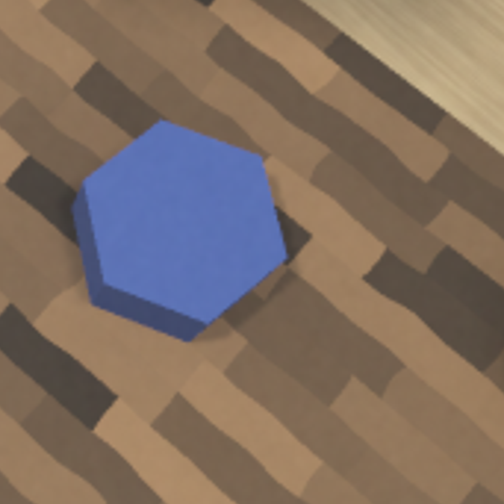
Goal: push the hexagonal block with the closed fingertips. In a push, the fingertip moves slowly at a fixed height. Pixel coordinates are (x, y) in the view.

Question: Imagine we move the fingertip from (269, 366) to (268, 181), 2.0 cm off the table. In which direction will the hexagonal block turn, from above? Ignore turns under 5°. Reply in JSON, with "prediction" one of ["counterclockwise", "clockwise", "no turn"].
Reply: {"prediction": "counterclockwise"}
